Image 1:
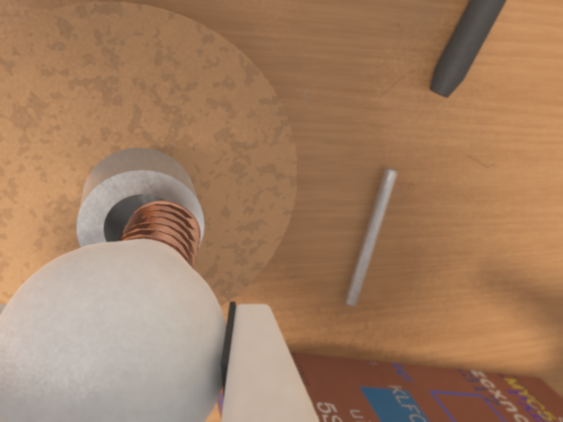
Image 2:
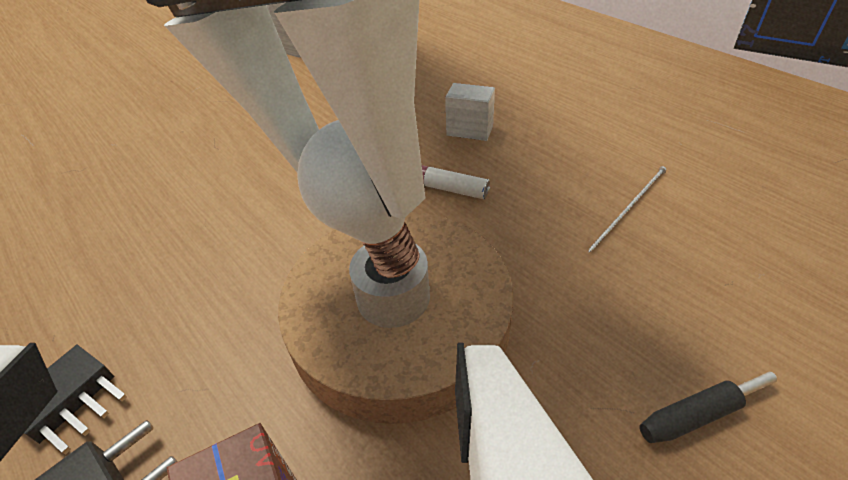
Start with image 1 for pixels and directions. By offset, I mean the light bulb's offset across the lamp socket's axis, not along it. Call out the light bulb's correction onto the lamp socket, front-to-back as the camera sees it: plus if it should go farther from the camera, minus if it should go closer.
+0.9 mm
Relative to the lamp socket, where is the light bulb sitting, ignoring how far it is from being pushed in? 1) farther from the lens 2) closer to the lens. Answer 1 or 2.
2
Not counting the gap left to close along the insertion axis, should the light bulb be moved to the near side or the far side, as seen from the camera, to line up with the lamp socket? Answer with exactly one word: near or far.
far
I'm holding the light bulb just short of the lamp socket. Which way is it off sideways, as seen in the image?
Right.
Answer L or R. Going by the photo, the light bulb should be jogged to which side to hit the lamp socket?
L
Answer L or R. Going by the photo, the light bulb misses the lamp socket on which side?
R
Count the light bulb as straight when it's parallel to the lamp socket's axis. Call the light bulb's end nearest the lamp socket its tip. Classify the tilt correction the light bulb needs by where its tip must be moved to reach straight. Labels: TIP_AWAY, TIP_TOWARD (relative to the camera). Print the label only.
TIP_AWAY
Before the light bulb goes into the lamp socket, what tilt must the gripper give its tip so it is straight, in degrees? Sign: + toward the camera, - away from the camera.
-6°
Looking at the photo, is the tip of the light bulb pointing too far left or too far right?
It's pointing too far right.
